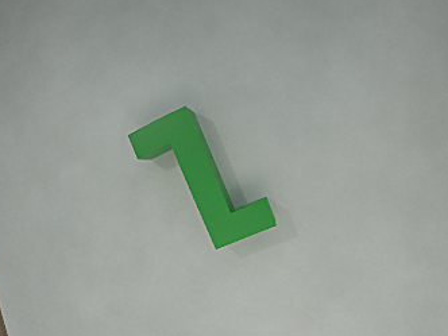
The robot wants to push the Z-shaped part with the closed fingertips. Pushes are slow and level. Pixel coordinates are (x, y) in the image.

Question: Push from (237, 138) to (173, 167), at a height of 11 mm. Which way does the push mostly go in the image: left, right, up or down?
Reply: left

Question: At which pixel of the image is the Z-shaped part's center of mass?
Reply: (203, 177)

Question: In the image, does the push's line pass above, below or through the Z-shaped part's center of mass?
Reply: Above it

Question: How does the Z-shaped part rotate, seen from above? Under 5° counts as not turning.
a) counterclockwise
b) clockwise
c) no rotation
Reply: a
